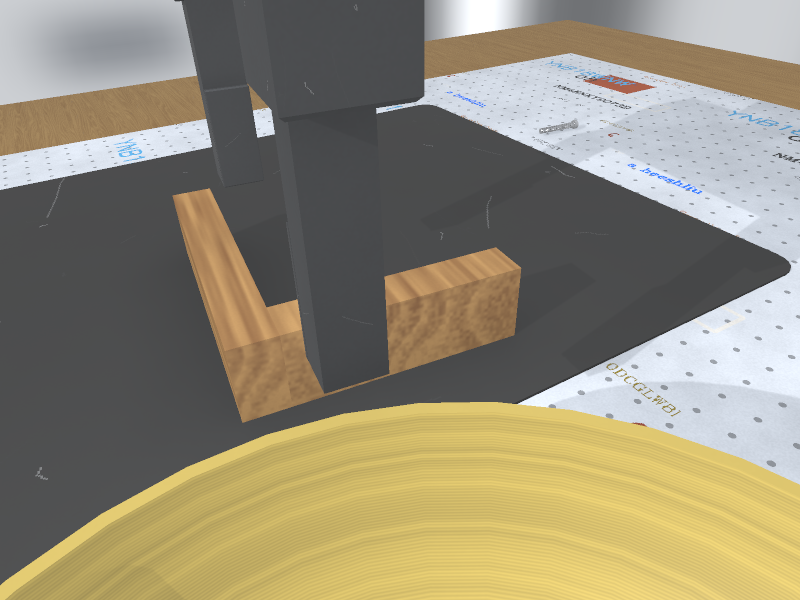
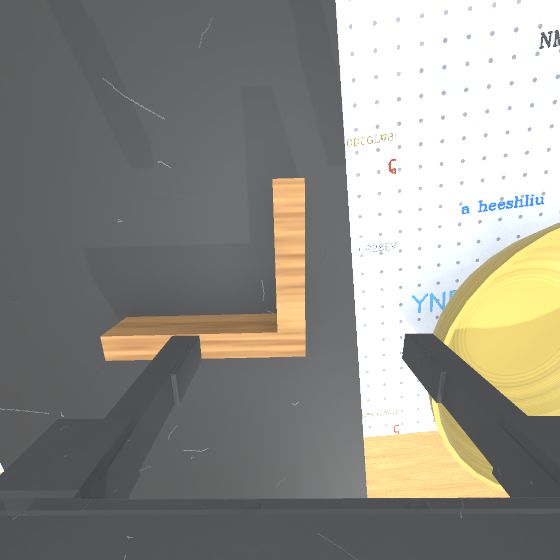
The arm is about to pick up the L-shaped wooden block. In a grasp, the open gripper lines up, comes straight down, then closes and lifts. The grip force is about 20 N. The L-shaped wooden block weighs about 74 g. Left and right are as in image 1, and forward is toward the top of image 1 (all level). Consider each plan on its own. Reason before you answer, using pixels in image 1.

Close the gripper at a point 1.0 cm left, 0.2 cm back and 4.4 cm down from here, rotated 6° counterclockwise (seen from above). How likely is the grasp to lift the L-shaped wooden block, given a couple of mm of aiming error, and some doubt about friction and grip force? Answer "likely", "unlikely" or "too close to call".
Open fingertips: (226, 291) and (333, 472)
Their height above the table: 1.6 cm
Way in: a finger hits the L-shaped wooden block at (217, 257).
Answer: unlikely

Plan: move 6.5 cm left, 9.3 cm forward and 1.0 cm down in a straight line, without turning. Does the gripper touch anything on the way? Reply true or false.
Path of the gripper's tip: (280, 247) to (170, 169)
Height above the table: 6.0 cm to 5.0 cm
Nothing is in the way.
Answer: false

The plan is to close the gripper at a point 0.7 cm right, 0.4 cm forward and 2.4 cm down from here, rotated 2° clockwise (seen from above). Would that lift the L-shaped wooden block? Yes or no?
Open fingertips: (279, 236) and (368, 412)
Their height above the table: 3.6 cm
Way in: clear.
Between the pads: nothing. They close 0.4 cm short of it.
Answer: No
